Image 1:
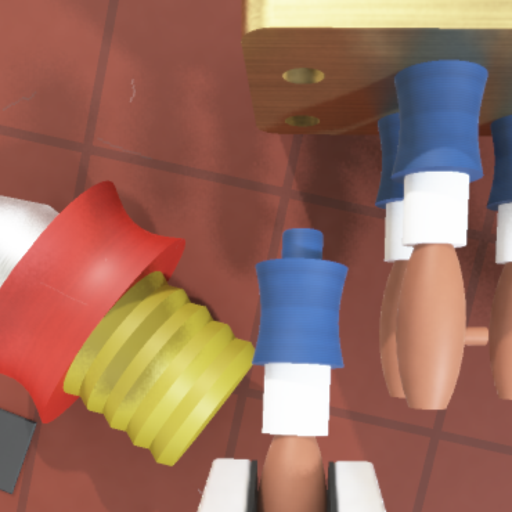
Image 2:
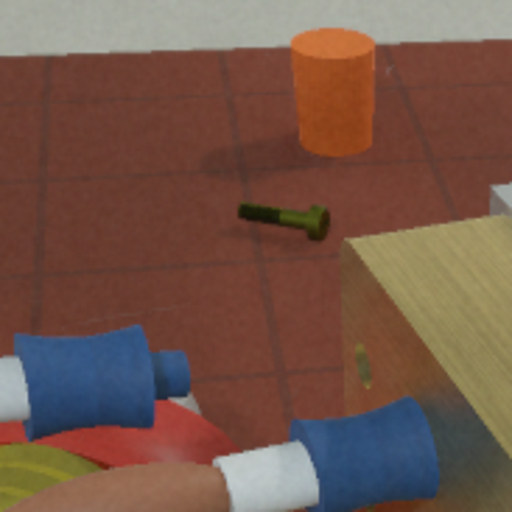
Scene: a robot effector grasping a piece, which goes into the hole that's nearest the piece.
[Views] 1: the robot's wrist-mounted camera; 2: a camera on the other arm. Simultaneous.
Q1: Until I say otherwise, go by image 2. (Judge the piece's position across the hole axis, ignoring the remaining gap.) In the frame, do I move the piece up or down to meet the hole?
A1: down

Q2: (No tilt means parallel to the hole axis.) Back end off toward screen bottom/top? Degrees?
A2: Toward screen top, 6°

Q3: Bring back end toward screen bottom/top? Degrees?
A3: Toward screen bottom, 6°

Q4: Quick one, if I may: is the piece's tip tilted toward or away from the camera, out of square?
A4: Away

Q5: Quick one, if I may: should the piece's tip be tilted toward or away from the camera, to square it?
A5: Toward

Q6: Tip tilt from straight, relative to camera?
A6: 2° away from the camera.

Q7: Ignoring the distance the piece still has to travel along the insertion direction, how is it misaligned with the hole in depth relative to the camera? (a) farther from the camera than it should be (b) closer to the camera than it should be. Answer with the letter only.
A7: b

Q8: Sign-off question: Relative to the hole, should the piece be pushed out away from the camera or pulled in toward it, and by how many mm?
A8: Out away from the camera, 3 mm
